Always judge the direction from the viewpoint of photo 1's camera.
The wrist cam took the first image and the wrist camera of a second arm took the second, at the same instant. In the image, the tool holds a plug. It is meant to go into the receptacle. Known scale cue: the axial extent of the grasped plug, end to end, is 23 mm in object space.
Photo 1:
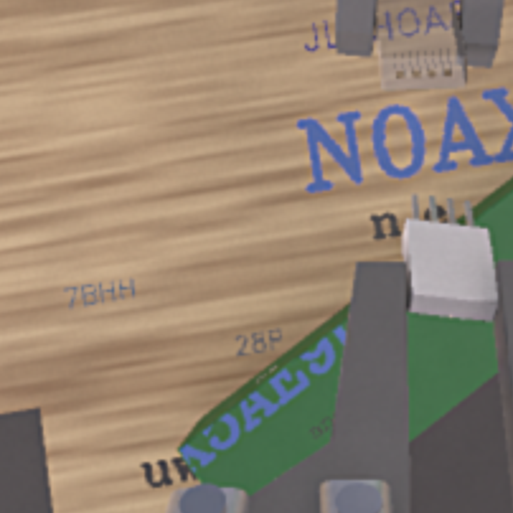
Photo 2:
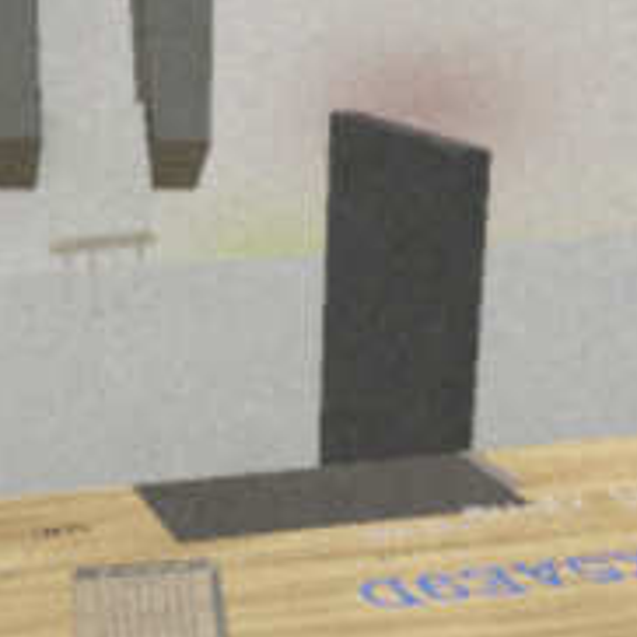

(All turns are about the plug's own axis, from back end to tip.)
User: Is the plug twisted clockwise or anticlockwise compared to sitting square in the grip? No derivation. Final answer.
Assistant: clockwise
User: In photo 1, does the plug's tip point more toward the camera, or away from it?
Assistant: away
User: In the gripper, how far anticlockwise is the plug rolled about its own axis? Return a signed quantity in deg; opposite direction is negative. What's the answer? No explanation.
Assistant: -11
